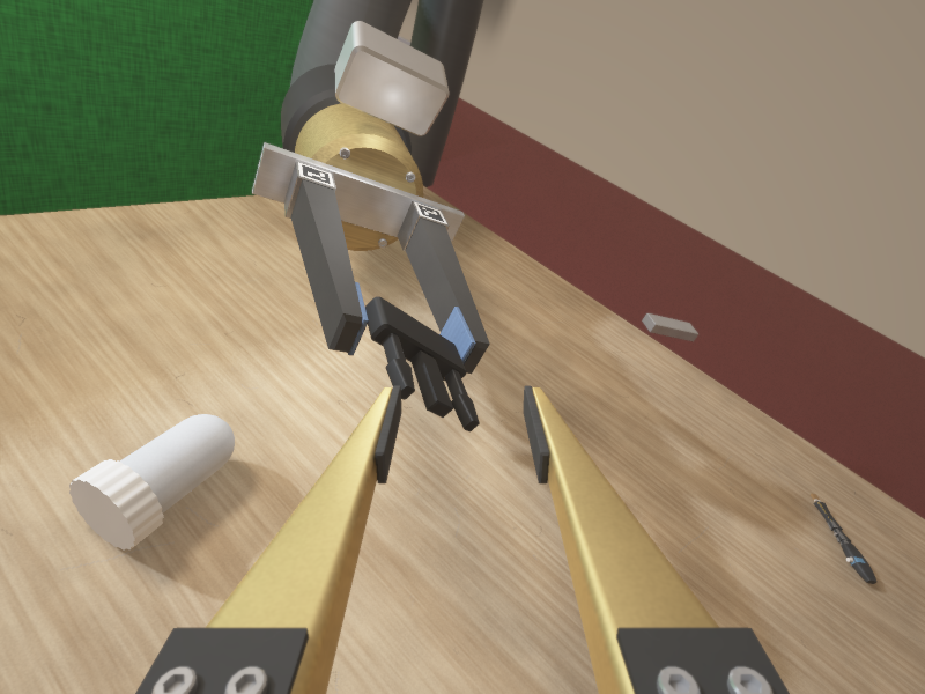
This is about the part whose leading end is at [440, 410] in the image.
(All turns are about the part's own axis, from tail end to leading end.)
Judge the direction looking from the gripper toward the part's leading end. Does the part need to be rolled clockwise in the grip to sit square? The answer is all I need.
yes

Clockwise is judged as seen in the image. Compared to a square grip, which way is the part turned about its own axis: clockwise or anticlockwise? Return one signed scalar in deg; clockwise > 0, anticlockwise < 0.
20
